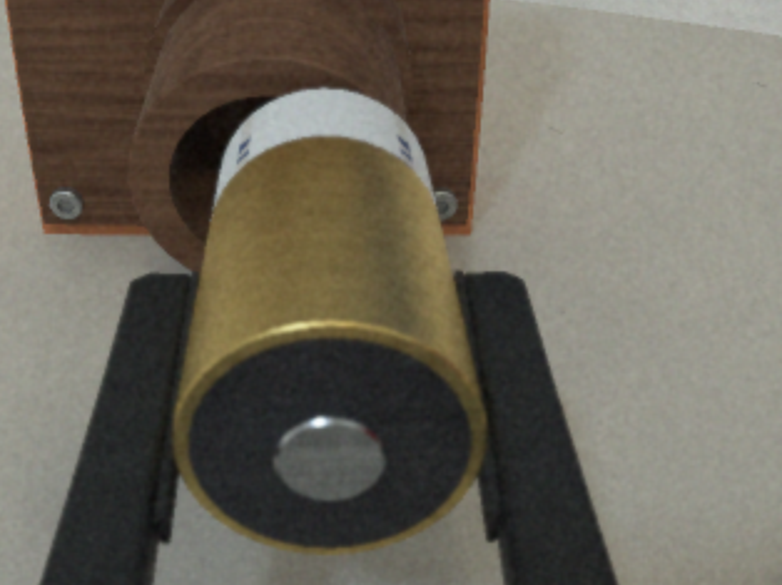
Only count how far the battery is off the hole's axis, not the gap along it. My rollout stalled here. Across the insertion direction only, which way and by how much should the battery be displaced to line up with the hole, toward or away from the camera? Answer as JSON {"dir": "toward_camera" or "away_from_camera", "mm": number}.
{"dir": "away_from_camera", "mm": 3}
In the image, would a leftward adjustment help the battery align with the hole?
Yes
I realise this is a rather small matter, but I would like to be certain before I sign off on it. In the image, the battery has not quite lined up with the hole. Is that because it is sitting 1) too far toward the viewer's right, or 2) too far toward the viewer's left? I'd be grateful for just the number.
1
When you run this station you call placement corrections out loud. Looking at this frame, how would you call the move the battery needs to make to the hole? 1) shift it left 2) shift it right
1
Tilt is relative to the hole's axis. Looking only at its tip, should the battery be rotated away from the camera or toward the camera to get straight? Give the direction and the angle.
Toward the camera, 7°
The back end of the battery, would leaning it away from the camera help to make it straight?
Yes
